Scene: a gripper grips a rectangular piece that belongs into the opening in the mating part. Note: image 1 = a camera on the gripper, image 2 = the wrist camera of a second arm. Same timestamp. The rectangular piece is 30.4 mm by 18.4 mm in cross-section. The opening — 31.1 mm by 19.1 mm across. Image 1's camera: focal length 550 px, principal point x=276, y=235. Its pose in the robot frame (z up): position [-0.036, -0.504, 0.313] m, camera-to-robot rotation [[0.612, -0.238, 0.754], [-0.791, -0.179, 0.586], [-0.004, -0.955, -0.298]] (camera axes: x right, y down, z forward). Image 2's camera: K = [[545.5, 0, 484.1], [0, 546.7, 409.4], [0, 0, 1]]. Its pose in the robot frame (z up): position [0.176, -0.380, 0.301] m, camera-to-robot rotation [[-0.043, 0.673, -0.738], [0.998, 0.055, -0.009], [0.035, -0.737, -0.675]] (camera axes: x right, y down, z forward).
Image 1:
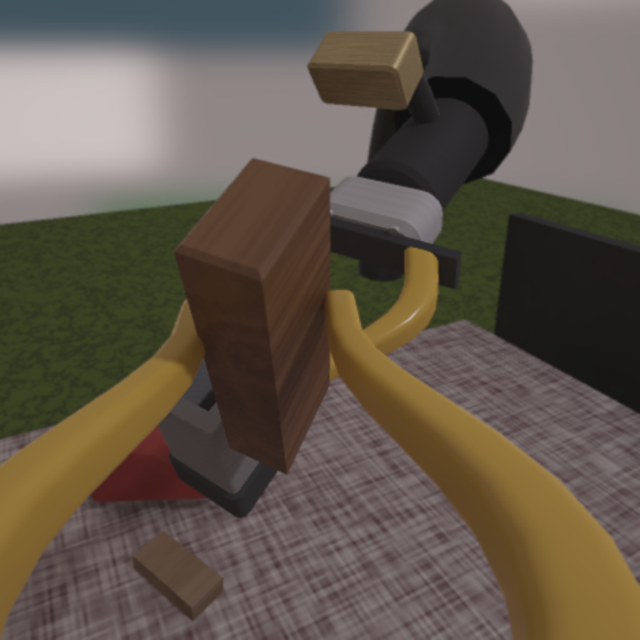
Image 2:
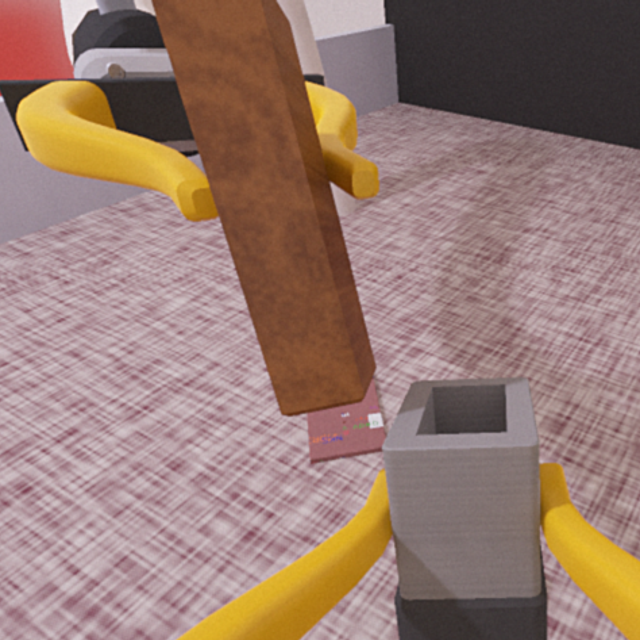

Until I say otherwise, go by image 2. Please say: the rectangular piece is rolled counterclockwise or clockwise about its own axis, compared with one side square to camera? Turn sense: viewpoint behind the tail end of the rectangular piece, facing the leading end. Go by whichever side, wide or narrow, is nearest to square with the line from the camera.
clockwise
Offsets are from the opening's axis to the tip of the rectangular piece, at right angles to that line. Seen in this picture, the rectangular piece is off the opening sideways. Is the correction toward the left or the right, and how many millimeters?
Toward the right, 30 mm
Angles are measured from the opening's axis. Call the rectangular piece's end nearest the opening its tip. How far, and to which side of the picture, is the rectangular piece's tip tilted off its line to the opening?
7° to the right
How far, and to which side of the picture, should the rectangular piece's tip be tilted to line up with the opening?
7° to the left
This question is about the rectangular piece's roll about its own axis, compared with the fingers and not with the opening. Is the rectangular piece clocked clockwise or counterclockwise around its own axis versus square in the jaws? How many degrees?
27 deg clockwise
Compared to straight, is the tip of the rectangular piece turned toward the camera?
Yes
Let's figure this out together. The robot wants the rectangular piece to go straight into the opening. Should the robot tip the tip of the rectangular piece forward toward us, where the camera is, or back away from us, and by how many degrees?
Back away from us, 5 degrees.
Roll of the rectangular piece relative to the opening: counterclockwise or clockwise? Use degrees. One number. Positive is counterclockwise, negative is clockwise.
7
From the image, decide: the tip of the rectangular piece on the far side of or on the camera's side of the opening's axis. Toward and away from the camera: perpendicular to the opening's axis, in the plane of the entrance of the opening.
far side
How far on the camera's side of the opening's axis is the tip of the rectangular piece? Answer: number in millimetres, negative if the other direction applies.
-13
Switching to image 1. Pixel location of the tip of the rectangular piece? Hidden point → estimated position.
x=281, y=417
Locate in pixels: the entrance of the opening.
x=216, y=365
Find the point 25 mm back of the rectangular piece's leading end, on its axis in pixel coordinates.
x=276, y=372
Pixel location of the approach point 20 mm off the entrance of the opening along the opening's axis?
x=203, y=324
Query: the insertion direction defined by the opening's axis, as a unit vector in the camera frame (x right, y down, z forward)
[0.15, 0.78, 0.60]
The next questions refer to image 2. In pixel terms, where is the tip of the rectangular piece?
x=335, y=393
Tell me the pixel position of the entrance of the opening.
x=465, y=407
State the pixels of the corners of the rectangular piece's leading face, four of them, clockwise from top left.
x=314, y=385, x=373, y=373, x=361, y=402, x=289, y=417
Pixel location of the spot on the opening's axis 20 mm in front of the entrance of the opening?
x=460, y=321
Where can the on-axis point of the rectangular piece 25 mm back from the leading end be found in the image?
x=307, y=291
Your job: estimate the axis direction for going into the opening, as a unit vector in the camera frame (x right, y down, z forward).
[0.04, 0.93, 0.36]
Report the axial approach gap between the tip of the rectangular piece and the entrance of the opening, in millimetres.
2
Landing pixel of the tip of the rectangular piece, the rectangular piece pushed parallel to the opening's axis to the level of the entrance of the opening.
x=336, y=401
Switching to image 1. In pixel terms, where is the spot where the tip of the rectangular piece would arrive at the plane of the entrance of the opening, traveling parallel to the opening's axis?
x=282, y=421
